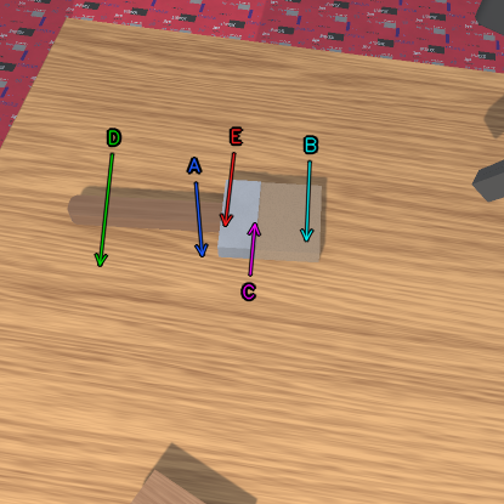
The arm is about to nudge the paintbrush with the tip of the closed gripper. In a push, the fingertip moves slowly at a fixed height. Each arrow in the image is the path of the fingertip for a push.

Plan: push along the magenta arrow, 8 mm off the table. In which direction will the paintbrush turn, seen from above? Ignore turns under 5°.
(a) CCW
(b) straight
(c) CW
a
